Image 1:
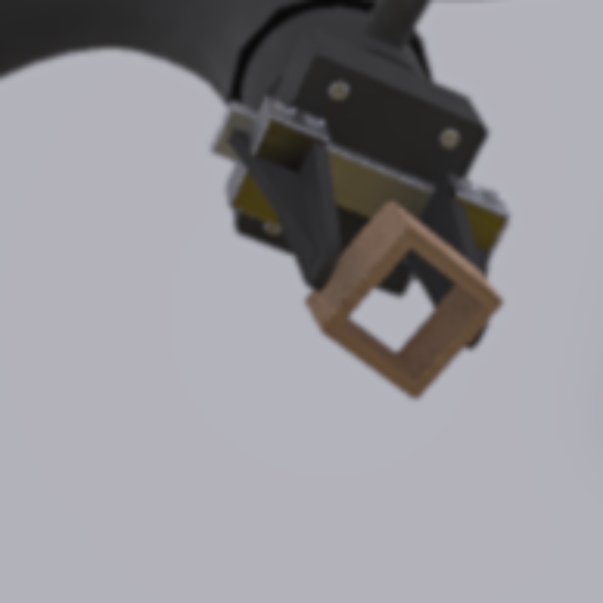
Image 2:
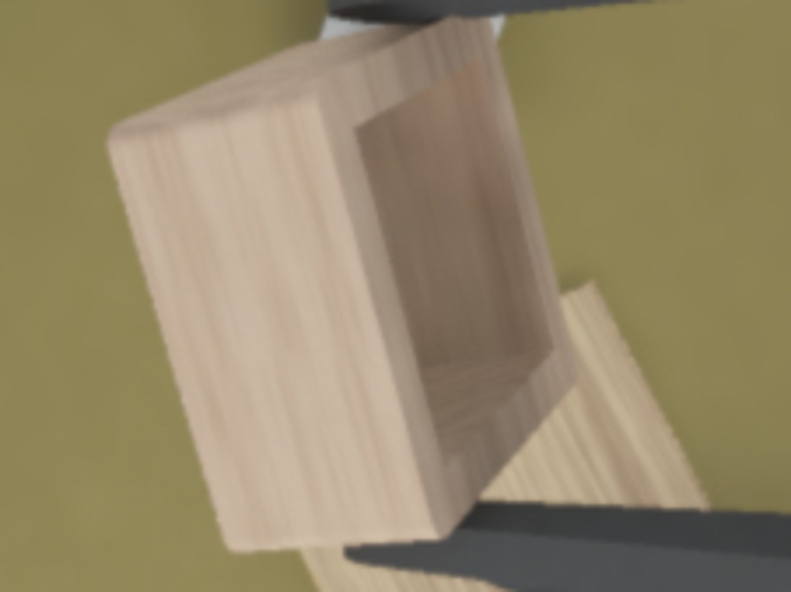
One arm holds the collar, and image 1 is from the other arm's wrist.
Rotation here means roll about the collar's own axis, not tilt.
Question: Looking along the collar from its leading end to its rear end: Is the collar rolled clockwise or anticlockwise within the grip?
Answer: Clockwise

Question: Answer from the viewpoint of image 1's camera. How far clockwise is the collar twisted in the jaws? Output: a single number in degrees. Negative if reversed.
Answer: 16
